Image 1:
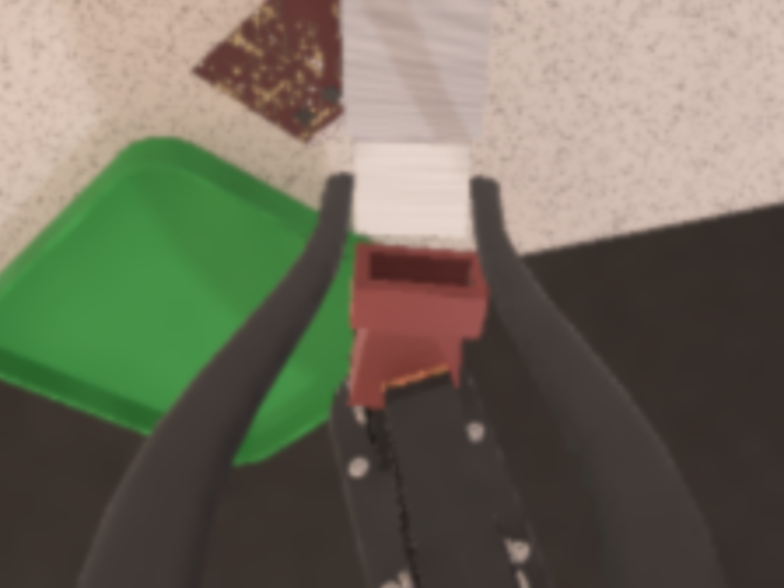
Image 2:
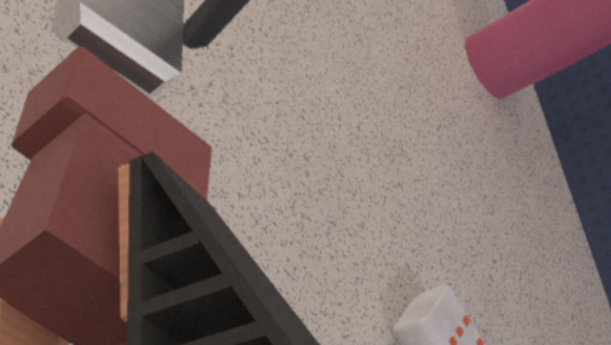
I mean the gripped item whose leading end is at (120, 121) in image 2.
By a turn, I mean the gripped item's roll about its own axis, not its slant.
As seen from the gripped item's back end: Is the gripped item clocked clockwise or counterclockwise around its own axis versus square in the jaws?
counterclockwise
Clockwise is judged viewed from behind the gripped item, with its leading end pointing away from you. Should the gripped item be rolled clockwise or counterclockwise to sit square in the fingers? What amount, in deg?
clockwise, 14.9°
